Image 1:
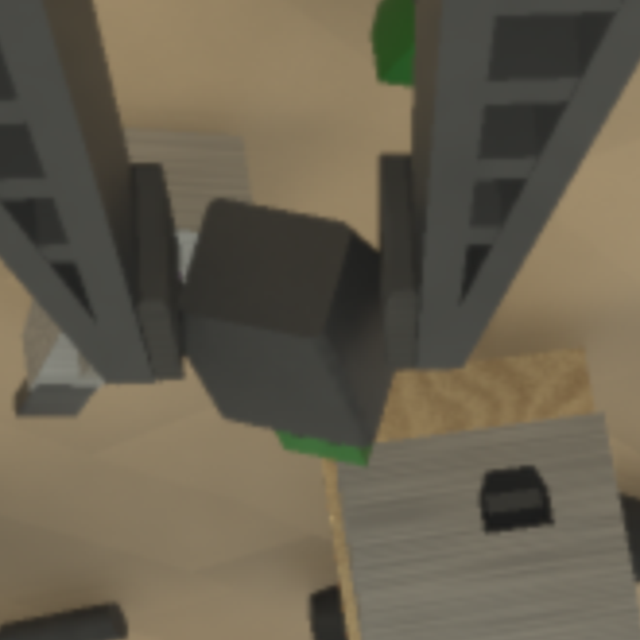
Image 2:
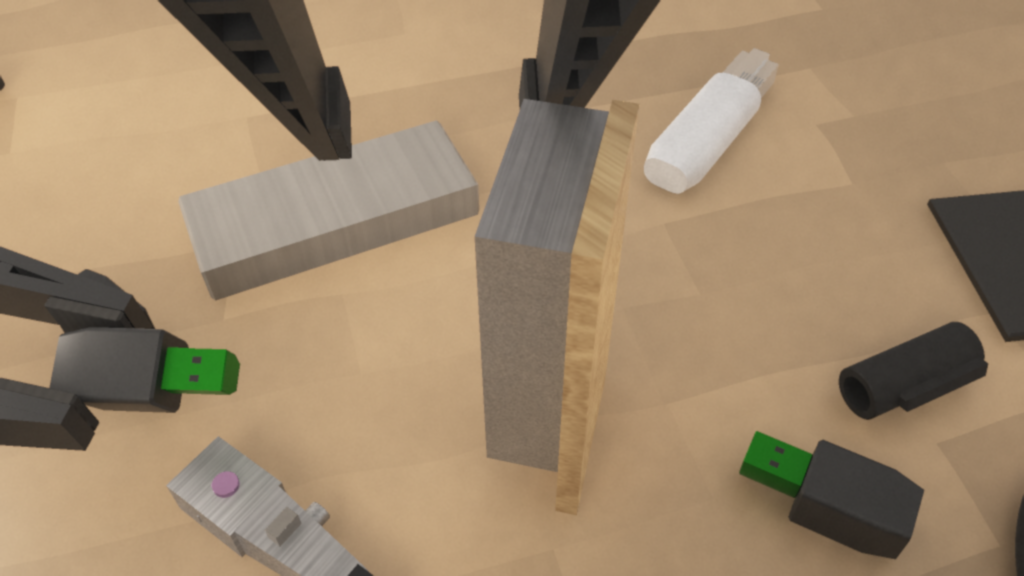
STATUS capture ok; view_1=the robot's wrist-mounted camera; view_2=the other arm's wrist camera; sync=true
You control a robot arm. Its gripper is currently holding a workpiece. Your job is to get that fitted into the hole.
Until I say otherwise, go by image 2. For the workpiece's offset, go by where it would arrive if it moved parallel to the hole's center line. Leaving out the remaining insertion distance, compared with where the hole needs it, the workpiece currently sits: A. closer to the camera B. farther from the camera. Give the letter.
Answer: A
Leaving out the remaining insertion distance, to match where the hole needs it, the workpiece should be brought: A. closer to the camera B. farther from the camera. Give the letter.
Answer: B
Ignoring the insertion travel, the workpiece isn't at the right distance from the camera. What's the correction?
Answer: Move it farther from the camera.
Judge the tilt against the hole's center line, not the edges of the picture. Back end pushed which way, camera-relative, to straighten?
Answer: Away from the camera.
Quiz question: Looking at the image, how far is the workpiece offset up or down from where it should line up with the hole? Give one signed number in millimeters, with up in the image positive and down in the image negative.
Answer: -14.7 mm
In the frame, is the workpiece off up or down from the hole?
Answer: down
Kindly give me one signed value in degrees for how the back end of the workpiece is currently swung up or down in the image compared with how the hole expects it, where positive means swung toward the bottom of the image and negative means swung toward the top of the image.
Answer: +9°
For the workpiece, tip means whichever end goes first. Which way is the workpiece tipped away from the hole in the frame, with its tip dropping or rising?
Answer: rising
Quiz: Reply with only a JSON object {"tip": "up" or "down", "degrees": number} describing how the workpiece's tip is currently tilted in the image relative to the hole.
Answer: {"tip": "up", "degrees": 9}
